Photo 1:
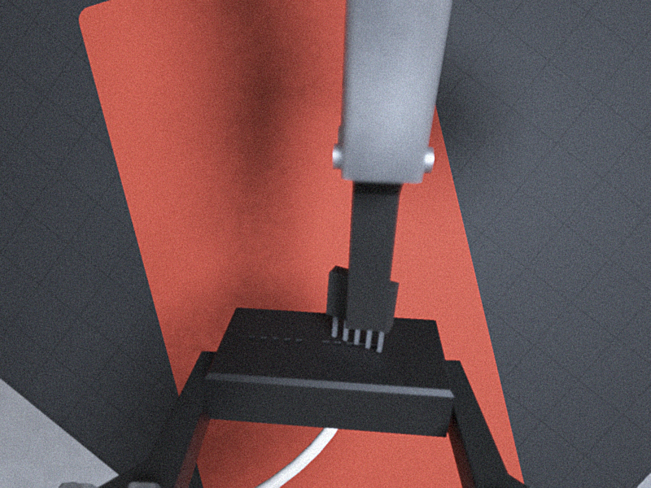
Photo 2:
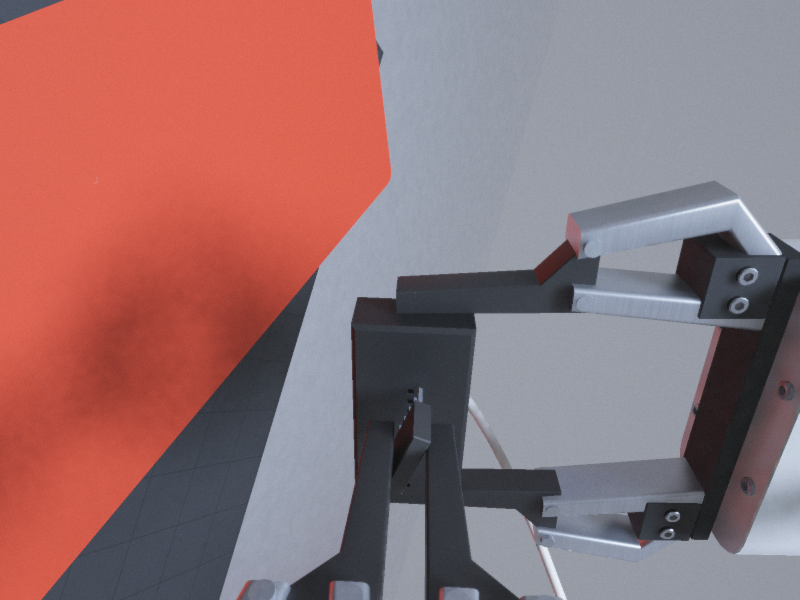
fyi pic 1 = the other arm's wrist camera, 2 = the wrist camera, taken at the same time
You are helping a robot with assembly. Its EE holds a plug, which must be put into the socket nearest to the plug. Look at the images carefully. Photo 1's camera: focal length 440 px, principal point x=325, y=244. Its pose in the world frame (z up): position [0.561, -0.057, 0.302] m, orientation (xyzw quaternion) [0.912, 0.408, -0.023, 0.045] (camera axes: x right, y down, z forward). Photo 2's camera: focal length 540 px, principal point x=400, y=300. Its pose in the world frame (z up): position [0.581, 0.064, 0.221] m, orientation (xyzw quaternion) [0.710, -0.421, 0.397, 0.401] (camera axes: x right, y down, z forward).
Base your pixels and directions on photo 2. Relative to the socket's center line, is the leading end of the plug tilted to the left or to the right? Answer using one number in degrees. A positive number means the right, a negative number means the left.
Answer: 0
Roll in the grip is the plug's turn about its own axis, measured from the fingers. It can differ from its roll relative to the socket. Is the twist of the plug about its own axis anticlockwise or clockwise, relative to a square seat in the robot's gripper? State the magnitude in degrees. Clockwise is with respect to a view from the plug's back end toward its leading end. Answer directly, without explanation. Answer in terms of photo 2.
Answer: clockwise, 21°
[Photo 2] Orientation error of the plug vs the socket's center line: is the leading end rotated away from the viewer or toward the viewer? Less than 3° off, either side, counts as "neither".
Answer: neither
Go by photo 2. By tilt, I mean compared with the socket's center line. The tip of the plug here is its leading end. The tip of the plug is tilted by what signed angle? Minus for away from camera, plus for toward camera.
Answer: -2°
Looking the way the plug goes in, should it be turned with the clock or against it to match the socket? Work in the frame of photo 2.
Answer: Against it
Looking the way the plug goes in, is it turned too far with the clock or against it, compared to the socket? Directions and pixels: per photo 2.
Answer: With it
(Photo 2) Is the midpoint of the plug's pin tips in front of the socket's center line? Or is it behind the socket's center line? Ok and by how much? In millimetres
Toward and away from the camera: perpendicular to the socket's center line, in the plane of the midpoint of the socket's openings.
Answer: in front, 1.9 mm
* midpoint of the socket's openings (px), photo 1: x=349, y=344
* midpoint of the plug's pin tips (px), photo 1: x=356, y=343
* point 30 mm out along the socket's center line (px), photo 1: x=355, y=253
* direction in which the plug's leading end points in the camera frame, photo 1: [-0.05, 0.89, 0.45]
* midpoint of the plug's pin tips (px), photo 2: x=410, y=408
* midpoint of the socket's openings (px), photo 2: x=409, y=411
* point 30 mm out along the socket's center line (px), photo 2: x=405, y=497
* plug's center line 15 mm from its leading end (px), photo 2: x=408, y=445
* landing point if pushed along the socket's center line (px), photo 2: x=410, y=406
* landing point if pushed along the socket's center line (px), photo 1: x=356, y=345
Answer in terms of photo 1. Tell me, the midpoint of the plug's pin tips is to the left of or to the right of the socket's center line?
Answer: right
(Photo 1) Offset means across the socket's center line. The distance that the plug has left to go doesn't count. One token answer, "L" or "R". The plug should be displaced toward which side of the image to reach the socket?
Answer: L
